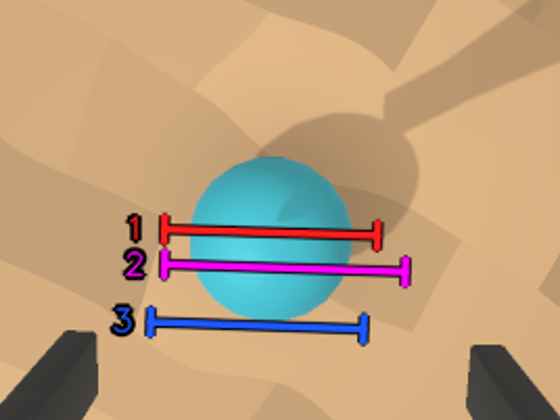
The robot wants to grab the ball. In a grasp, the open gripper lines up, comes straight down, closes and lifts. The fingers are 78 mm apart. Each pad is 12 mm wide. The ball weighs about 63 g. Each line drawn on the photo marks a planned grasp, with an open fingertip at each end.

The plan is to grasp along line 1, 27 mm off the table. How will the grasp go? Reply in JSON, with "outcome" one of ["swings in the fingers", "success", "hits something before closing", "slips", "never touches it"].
{"outcome": "success"}
